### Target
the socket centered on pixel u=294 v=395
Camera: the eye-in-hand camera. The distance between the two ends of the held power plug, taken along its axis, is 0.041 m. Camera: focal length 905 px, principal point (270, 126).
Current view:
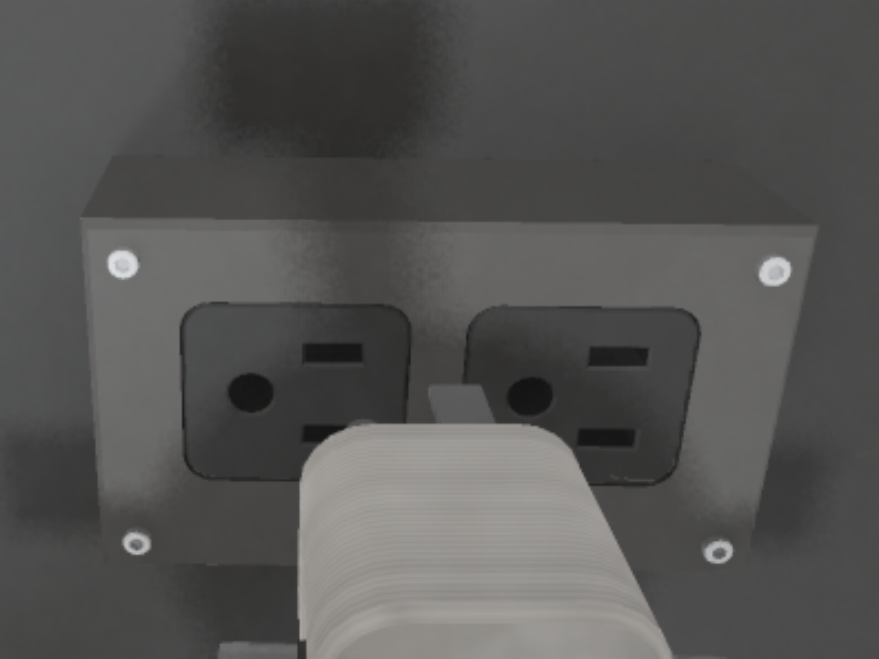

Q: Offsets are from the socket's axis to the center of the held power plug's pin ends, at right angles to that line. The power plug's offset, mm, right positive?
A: 14 mm
